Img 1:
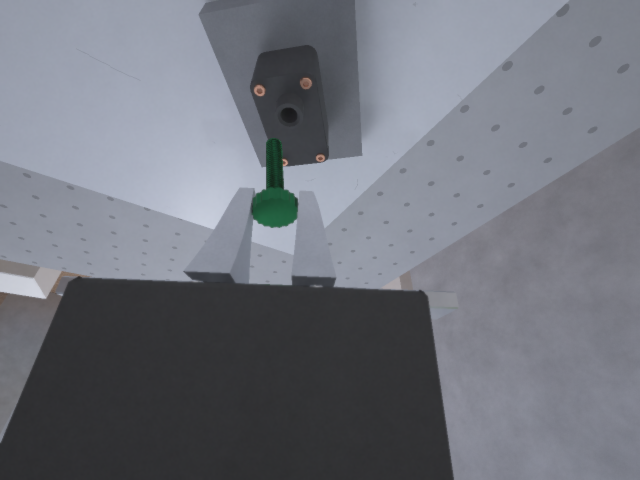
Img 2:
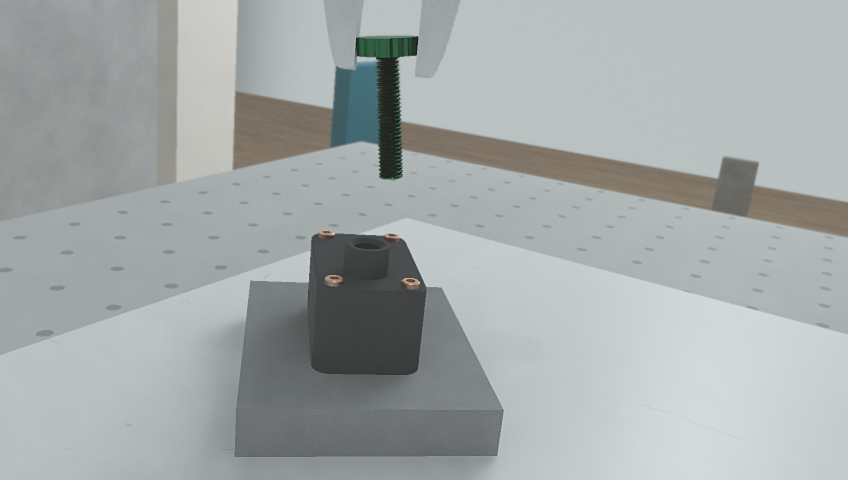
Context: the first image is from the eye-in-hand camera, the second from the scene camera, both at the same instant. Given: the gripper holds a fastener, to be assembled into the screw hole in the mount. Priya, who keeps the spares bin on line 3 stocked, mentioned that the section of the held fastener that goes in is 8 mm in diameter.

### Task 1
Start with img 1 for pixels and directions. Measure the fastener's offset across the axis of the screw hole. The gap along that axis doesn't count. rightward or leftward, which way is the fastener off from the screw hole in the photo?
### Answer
leftward

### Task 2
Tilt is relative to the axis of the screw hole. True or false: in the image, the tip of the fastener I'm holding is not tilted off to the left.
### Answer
False
